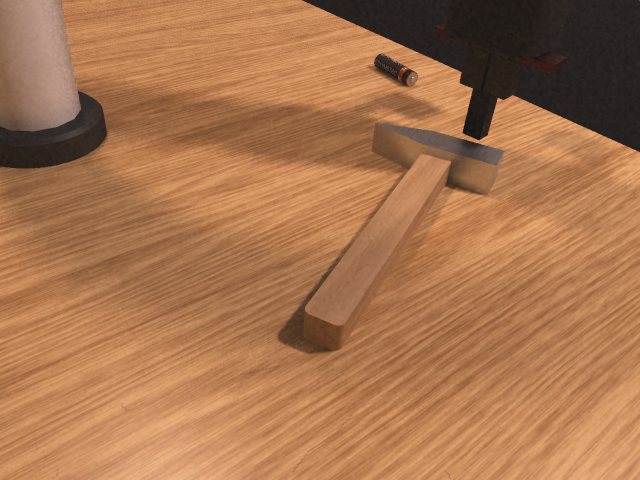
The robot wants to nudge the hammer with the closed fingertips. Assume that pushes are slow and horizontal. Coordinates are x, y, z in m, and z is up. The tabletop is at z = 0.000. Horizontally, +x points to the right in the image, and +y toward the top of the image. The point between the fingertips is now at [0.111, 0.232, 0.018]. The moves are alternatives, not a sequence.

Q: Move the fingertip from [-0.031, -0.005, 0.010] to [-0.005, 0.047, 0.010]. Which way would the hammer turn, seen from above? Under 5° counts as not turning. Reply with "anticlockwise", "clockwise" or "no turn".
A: no turn

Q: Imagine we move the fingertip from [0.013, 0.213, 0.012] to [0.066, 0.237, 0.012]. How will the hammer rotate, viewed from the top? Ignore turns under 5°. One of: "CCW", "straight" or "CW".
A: CW

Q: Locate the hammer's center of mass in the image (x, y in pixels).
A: [439, 165]

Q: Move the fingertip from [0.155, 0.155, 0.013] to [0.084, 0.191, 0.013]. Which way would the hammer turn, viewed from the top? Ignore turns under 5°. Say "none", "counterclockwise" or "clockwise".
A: none

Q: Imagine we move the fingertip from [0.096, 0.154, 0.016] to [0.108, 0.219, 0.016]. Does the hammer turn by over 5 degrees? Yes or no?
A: Yes

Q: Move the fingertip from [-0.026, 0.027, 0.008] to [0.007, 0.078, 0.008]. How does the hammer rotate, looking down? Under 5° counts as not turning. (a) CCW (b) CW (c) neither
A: c

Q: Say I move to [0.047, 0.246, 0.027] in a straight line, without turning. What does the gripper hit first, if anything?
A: Nothing
